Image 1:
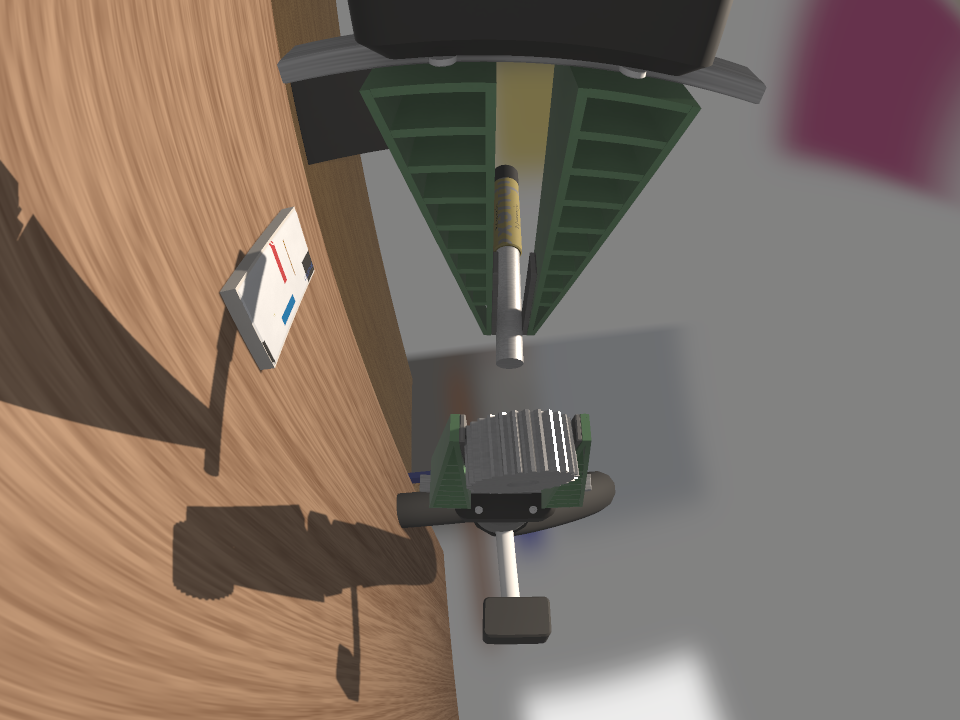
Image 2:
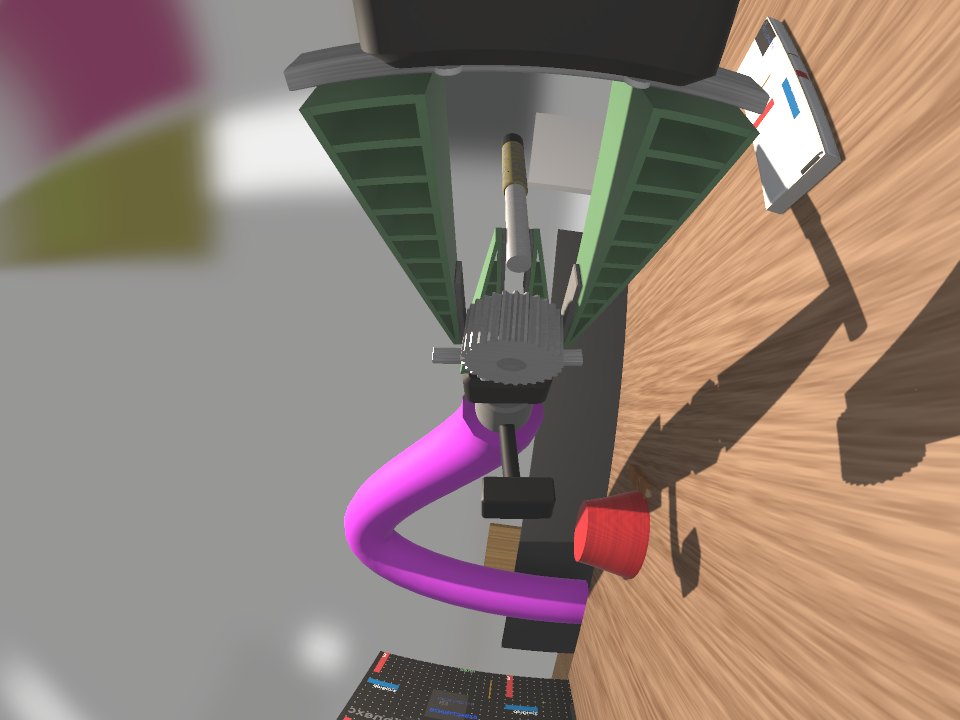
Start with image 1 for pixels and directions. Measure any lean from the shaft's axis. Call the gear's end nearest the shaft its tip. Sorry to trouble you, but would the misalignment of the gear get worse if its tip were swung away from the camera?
Yes
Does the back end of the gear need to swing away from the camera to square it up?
Yes
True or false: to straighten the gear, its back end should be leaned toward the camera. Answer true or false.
false
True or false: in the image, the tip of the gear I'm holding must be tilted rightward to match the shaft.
True
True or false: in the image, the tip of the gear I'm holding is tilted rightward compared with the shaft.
False
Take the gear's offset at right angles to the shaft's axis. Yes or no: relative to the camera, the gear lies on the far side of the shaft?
No
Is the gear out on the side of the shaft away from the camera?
No
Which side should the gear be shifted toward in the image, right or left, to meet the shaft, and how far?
Left, 3 mm
